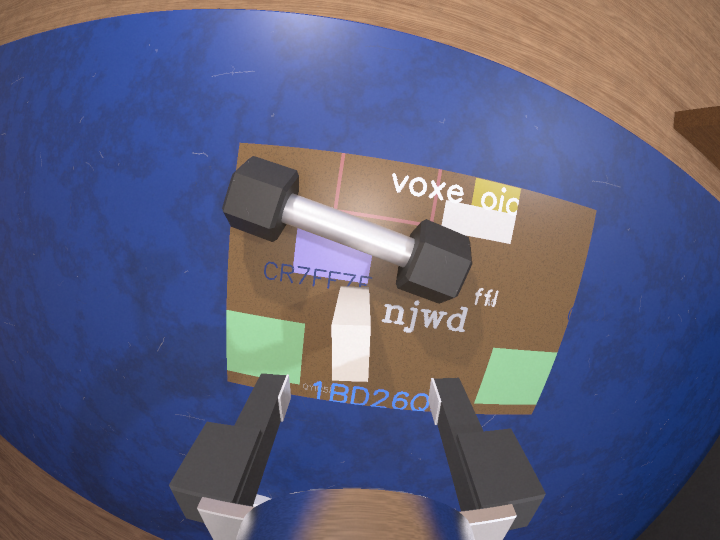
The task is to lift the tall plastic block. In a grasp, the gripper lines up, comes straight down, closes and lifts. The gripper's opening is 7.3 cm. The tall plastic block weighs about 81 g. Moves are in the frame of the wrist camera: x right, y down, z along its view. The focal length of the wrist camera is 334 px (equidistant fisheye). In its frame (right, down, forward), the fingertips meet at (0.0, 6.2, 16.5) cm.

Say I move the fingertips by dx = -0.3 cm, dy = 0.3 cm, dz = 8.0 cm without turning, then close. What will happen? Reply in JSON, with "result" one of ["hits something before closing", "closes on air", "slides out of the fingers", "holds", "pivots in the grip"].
{"result": "holds"}
